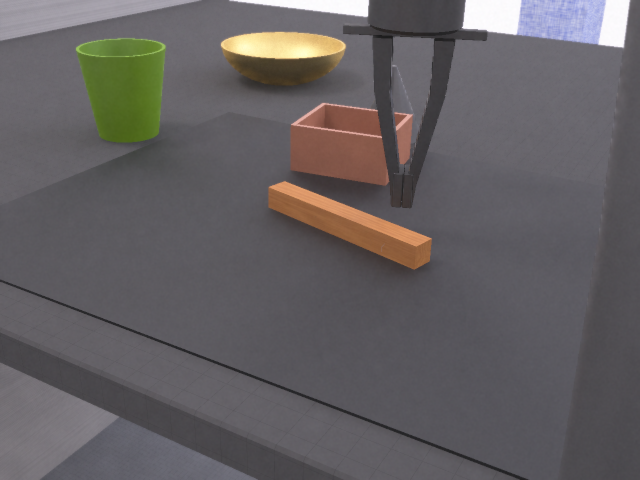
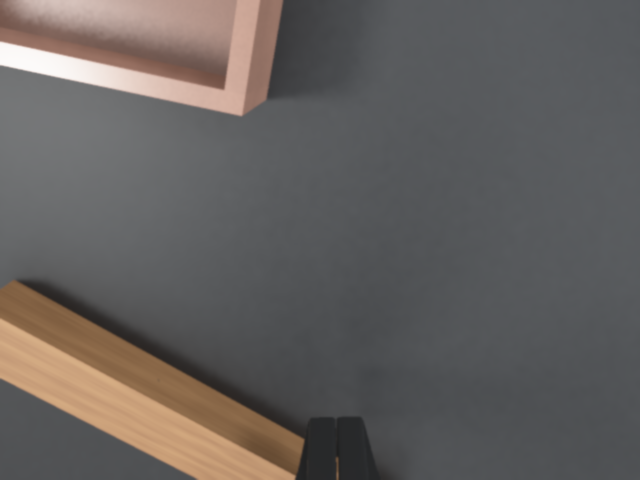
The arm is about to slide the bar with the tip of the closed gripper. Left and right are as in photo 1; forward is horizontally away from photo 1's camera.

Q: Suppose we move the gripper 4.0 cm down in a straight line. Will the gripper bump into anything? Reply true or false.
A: true
